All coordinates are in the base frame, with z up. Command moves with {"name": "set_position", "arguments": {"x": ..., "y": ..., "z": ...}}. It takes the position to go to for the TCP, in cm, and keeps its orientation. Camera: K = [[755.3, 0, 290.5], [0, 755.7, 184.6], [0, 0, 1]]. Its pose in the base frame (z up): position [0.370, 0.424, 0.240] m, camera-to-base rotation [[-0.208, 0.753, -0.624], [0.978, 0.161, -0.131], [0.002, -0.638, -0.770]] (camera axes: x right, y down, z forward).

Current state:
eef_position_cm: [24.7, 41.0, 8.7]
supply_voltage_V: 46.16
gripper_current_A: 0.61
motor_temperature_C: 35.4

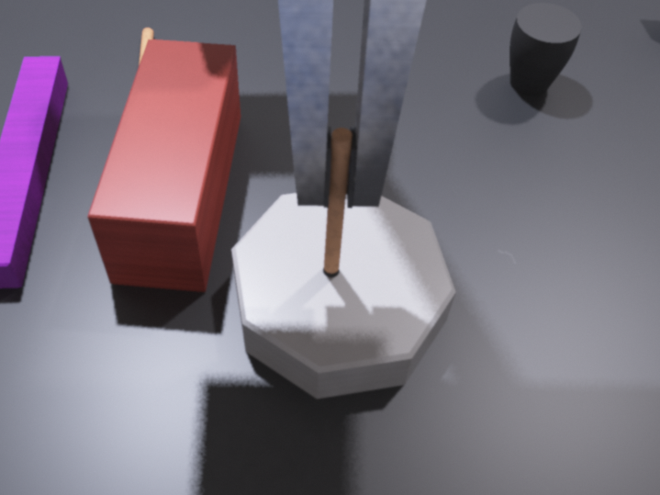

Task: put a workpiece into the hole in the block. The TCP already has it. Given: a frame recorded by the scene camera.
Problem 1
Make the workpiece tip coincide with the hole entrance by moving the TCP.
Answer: {"name": "set_position", "arguments": {"x": 24.7, "y": 41.0, "z": 8.5}}
